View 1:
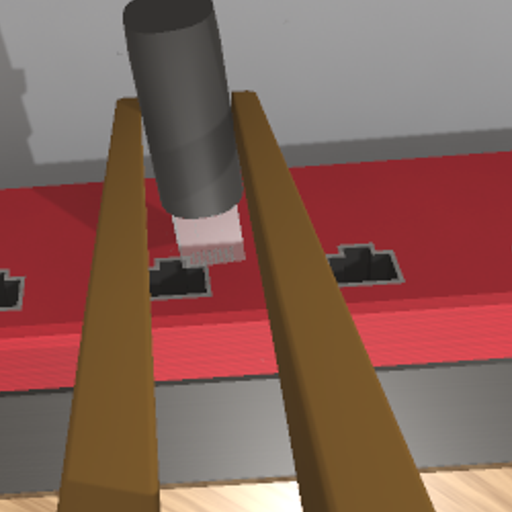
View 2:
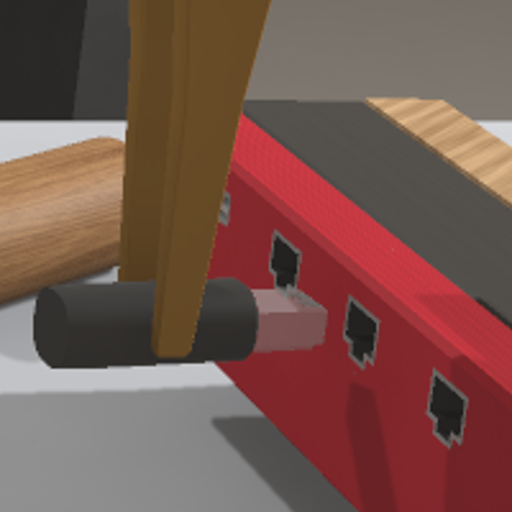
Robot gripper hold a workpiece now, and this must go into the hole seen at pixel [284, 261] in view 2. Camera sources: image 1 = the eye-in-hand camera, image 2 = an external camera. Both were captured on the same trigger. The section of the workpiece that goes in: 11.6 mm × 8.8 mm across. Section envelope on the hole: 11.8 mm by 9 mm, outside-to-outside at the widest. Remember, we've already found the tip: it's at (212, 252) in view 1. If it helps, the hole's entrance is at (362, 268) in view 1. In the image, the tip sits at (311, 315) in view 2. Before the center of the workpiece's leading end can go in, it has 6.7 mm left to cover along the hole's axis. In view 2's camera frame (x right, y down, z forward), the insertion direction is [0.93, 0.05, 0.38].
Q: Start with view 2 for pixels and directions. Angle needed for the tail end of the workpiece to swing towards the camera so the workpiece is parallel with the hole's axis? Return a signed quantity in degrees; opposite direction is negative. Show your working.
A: If it were straight, the workpiece would be seen about 65° from end-on
It's seen about 60° from end-on
Its tail end leans 65 - 60 = 5° towards the camera, so its tip points away from the camera
So: -5
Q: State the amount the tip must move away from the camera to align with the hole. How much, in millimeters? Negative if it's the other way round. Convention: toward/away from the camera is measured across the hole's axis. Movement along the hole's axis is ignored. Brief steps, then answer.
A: View 2: tip at (311, 315), hole at (284, 261)
View 1: tip at (212, 252), hole at (362, 268)
Let g be the gap along the axis, d the offset away from view 2's camera, and s the offset downward in view 2
s ≈ 10.2 mm
In view 2 it looks -4.7 mm out along the axis: 0.91 g + 0.41 d = -4.7
In view 1 it looks -27.1 mm across the axis (right is positive): 0.8 d - 0.61 s = -27.1
Solving: g = 6.6 mm, d = -26.1 mm
So: 26.1
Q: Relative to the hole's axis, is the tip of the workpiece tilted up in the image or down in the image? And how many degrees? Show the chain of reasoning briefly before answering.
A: Tip at (311, 315)
50 mm back along its center line: (65, 326)
If it were straight, that would be at (55, 319)
The difference has a component of 7.7 px down in the image
At about 5.73 px/mm, that's 7.7 / 5.73 = 1.3 mm
Its tail end leans asin(1.3 / 50) = 1° that way, so its tip points up in the image
So: 1 degree up
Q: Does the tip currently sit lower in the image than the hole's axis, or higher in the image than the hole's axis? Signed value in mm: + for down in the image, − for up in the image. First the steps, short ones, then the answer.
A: Tip at (311, 315), hole at (284, 261)
Gap along the axis ≈ 6.7 mm
Pushed straight in, it lands at (344, 315)
Its miss has a component of 54.6 px down in the image
Scale that way ≈ 5.35 px/mm
Offset = 54.6 / 5.35 = 10.2 mm
So: 10.2
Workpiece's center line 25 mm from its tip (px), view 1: (193, 149)
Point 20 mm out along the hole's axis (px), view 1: (369, 187)
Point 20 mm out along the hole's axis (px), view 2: (189, 261)
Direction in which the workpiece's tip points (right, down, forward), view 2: [0.88, 0.04, 0.47]
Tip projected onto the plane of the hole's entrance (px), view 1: (213, 278)
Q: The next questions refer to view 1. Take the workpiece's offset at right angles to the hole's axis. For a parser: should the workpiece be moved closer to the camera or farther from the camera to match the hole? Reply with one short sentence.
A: It should be moved farther from the camera.
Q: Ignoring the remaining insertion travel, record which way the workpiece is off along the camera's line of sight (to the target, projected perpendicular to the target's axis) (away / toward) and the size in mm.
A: Toward, 4.8 mm
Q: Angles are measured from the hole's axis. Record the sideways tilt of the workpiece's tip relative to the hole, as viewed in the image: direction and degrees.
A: Right, 6°
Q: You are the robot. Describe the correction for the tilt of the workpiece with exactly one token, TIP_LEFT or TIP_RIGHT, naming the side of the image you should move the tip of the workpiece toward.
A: TIP_LEFT
